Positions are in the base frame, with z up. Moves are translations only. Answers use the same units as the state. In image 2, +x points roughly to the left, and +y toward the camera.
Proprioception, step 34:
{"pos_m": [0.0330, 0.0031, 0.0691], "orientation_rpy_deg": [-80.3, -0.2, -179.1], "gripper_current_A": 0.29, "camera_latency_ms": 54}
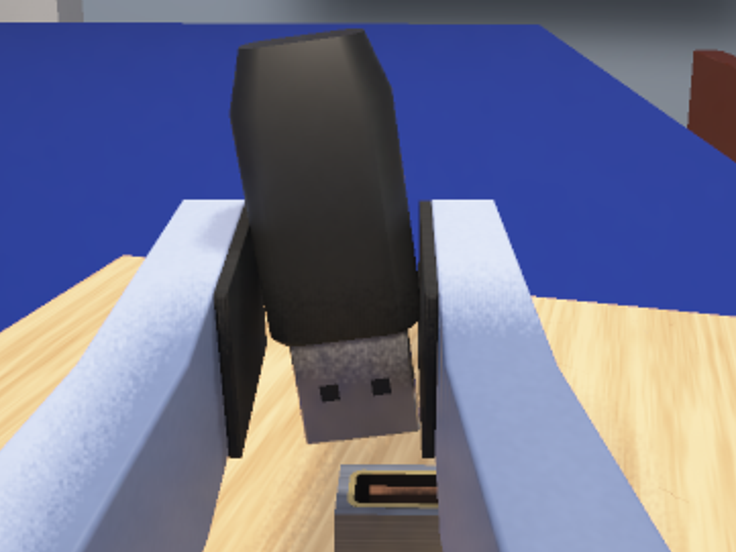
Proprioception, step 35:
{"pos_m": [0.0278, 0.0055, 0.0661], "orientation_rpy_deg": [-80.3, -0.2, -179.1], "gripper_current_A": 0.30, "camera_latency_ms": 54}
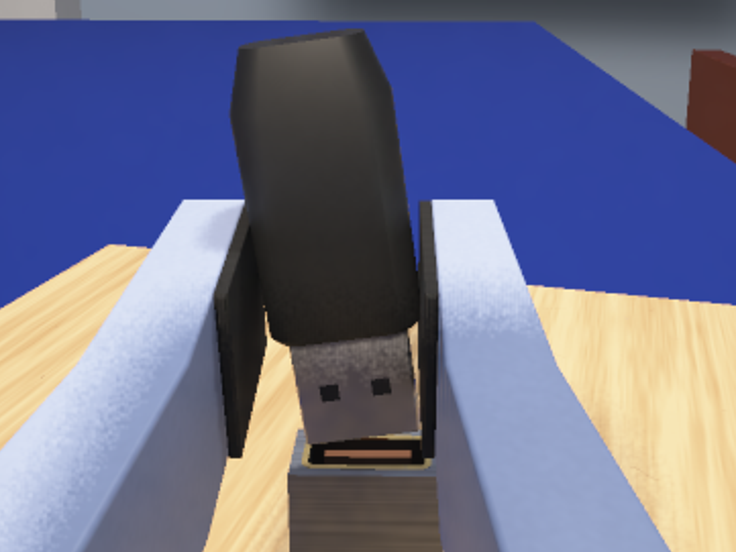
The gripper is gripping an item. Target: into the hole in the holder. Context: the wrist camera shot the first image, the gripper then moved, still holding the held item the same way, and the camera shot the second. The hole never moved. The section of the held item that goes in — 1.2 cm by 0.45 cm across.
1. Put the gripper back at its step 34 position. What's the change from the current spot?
[0.0052, -0.0024, 0.0030]
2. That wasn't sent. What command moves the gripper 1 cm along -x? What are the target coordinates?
[0.0178, 0.0055, 0.0661]
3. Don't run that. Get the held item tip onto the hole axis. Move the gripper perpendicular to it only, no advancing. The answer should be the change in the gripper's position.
[-0.0001, -0.0036, 0.0000]
